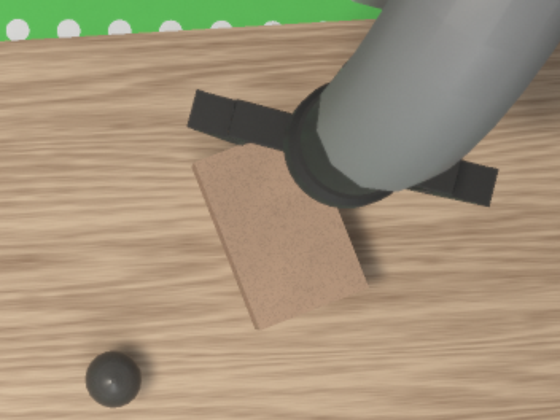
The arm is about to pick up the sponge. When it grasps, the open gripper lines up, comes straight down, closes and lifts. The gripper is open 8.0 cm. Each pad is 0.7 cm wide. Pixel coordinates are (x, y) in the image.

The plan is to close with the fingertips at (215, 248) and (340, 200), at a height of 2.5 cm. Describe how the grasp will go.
It's held firmly, and lifts cleanly.
